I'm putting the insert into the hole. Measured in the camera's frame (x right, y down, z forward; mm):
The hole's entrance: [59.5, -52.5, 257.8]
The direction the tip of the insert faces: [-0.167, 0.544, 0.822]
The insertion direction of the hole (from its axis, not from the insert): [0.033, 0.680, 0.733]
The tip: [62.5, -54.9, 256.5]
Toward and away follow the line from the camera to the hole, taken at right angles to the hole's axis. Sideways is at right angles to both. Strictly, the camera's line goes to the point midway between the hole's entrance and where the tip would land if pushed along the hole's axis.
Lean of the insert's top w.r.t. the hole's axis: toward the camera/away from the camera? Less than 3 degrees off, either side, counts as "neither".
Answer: Toward

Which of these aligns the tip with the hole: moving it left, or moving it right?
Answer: Left

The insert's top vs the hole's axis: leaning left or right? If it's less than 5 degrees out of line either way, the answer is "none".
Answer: Right

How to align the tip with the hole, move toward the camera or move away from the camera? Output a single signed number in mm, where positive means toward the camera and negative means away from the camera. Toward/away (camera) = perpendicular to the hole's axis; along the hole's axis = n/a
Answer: 1.6
